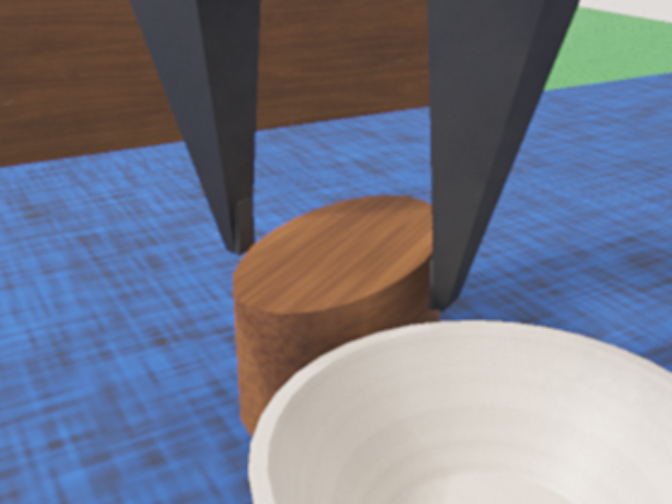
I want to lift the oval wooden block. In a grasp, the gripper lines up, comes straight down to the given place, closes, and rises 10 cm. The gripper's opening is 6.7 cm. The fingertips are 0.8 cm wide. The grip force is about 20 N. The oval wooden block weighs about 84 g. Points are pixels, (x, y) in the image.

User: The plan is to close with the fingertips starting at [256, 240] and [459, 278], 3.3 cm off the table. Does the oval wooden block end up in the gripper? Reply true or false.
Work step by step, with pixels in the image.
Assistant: Way in: clear.
The fingers overlap it by 0.7 cm from their tips.
Width at the pads: 4.9 cm
Once gripped, the pads press on it head-on.
Weight: about 84 g
Center of mass: [346, 304], 0.5 cm horizontally from the middle of where it's gripped
The pads can hold that.
Answer: true
